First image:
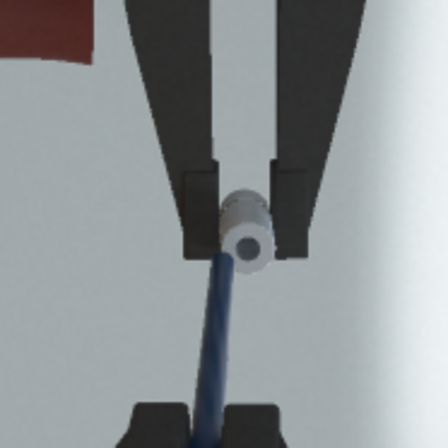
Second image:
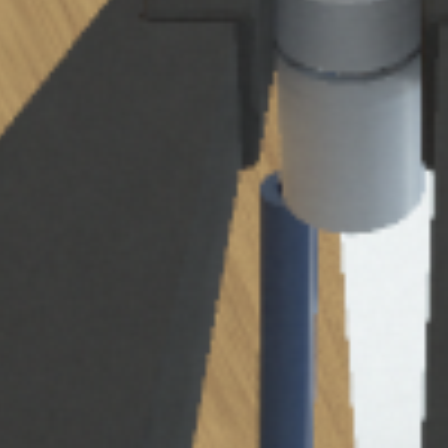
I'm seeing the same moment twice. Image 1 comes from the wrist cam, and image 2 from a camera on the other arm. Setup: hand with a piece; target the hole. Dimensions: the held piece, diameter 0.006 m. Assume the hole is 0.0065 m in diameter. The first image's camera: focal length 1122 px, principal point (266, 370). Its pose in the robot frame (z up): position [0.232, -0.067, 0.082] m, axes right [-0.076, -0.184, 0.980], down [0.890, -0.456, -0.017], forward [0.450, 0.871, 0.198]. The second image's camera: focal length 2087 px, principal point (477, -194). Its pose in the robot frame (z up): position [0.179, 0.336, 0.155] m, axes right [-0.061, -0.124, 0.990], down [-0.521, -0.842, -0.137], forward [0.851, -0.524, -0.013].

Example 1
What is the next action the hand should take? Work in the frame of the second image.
Tilt the piece's rear end 3° right, pivoting on its tip. Move the piece 6 mm right and 3 mm to the near side. Then slide it straight in.
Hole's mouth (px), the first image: (247, 249)
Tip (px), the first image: (222, 262)
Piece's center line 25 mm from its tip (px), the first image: (219, 298)
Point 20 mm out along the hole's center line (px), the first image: (250, 278)
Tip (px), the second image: (290, 187)
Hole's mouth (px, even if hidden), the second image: (353, 187)
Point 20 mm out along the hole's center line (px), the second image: (357, 334)
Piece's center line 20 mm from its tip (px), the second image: (287, 337)
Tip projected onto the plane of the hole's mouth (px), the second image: (289, 168)
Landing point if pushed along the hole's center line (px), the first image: (222, 259)
